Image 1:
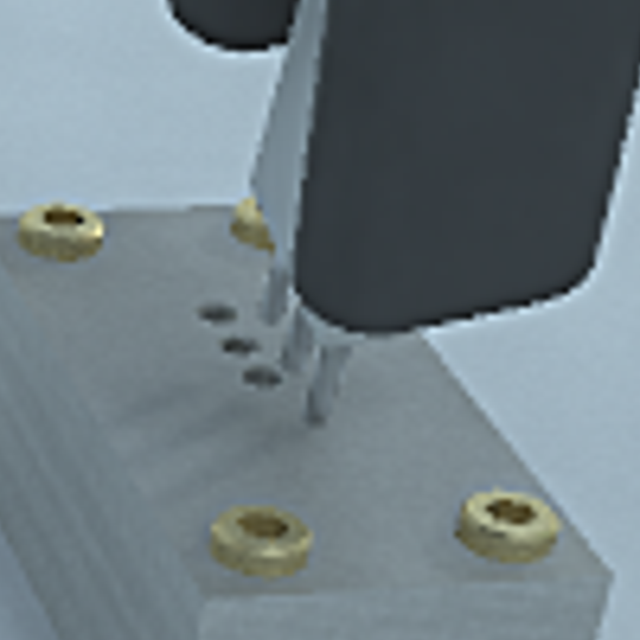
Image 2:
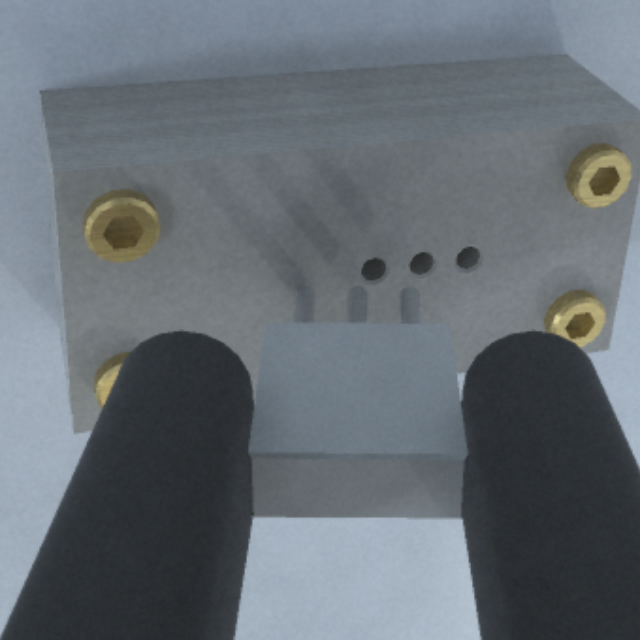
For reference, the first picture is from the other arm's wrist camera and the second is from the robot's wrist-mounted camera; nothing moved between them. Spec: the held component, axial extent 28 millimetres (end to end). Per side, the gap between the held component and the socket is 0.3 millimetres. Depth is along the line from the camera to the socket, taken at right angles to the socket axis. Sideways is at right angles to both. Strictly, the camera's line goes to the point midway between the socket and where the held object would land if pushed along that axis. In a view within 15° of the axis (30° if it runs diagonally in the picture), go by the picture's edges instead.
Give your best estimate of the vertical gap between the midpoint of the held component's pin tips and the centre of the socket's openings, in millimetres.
2.0 mm

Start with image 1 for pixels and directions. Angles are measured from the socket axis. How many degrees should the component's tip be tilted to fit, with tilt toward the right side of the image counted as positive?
5°

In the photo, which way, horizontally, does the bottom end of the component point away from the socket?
Left

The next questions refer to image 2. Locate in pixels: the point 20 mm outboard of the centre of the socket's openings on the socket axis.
[505, 385]

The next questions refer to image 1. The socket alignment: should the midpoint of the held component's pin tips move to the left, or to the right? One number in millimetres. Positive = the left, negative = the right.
+4.1

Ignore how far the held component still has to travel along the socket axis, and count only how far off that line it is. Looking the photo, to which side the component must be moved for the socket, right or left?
Left

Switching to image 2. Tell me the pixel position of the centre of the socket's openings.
[422, 265]

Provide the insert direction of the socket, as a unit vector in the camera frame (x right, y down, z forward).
[-0.30, -0.44, 0.85]

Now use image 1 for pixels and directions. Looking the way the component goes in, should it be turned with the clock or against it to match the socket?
With it

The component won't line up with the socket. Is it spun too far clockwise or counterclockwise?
It's spun 2° too far counterclockwise.

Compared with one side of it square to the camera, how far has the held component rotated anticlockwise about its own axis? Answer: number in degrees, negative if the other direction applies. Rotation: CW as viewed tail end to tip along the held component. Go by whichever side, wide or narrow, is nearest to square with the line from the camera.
+30

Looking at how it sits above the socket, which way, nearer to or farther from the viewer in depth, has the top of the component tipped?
Toward the viewer

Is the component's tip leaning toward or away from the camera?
It's leaning away from the camera.

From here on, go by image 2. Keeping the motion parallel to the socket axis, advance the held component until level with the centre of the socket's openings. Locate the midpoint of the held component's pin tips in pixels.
[351, 284]

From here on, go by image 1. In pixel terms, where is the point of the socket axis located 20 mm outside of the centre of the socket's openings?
[285, 81]

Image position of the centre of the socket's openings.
[238, 344]

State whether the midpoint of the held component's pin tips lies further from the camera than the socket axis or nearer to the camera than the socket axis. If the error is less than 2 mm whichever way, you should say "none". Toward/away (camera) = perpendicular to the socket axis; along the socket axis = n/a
nearer

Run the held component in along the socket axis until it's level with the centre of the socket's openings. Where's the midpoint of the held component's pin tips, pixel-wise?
[288, 390]

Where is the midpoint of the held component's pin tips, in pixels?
[292, 365]

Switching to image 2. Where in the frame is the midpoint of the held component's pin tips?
[357, 295]

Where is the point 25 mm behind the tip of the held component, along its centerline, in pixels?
[357, 461]

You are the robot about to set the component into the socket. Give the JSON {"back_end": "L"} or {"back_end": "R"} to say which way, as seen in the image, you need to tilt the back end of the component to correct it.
{"back_end": "R"}
